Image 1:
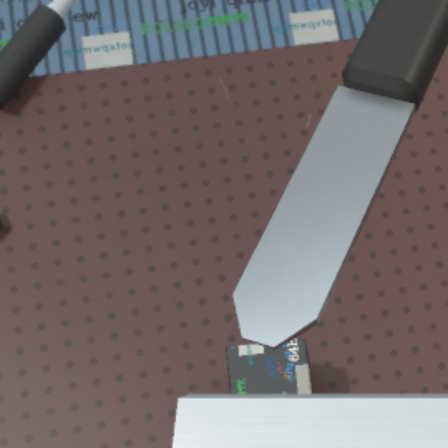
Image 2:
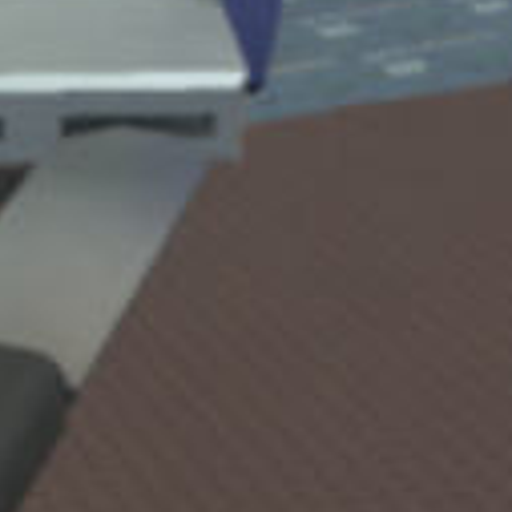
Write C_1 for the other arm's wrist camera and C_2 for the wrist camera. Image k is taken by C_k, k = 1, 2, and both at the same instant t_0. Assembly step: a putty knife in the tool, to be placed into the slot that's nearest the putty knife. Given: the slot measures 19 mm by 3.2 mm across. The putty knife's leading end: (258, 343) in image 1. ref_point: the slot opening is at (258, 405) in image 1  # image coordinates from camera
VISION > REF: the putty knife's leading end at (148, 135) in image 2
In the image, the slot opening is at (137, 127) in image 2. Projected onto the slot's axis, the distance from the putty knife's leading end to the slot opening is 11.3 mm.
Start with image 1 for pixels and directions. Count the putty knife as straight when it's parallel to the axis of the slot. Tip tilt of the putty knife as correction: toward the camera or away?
As correction, the tip should be tilted 5° toward the camera.

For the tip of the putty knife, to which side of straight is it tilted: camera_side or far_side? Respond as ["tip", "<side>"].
["tip", "far_side"]

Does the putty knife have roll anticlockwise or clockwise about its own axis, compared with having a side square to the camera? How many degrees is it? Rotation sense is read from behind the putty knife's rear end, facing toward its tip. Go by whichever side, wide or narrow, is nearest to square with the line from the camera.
clockwise, 25 degrees

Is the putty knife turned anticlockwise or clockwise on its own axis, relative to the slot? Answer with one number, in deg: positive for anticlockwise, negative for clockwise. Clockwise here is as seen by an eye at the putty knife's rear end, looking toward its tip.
-3

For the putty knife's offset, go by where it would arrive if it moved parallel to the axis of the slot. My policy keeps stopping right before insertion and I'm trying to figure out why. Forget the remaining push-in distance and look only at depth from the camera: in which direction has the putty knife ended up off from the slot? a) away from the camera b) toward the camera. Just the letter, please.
b

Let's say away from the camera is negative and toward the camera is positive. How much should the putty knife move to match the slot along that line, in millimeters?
-3 mm

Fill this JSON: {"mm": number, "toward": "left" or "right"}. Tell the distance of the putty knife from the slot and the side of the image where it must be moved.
{"mm": 1, "toward": "right"}

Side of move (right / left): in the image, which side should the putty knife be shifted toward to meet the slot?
Right

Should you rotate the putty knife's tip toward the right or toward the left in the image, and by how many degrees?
Toward the right, 19°

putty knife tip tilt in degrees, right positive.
-19
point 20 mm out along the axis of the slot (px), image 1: (266, 313)
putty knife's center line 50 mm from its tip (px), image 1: (354, 144)
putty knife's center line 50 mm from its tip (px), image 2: (24, 318)
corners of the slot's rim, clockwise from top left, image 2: (60, 116), (216, 113), (214, 138), (60, 140)
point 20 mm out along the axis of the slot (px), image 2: (153, 192)
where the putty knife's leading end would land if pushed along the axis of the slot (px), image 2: (139, 99)
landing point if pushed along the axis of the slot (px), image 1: (253, 397)
